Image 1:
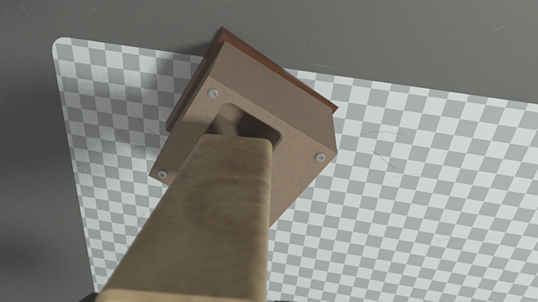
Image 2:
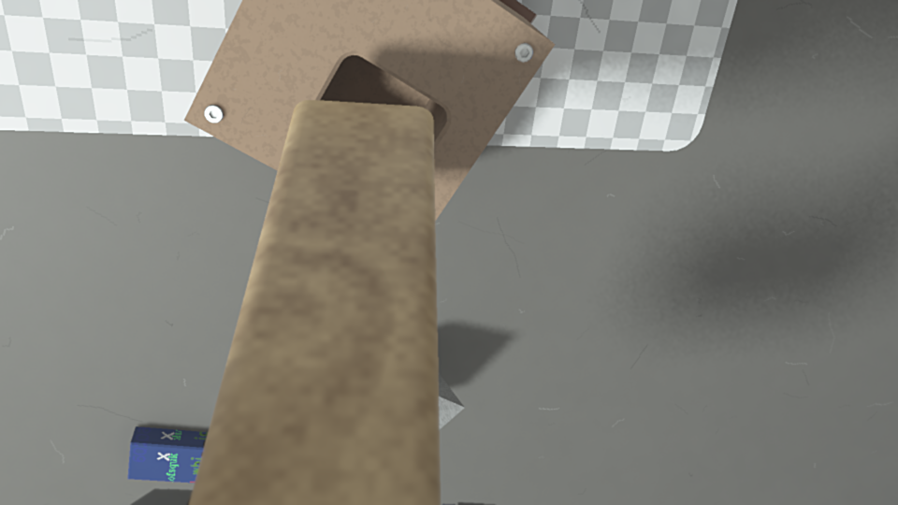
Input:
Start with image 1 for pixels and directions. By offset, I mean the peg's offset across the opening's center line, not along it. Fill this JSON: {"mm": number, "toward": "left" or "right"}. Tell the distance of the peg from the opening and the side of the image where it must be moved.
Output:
{"mm": 1.2, "toward": "left"}

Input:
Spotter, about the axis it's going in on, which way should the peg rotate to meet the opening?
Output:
Clockwise

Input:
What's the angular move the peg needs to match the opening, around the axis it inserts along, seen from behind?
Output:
29 degrees clockwise

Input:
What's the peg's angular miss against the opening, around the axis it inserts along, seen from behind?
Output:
29 degrees counterclockwise

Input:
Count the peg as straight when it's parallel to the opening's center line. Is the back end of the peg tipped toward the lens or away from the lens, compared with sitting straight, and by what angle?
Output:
Toward the lens, 16°

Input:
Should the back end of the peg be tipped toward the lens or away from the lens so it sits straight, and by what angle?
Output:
Away from the lens, 16°
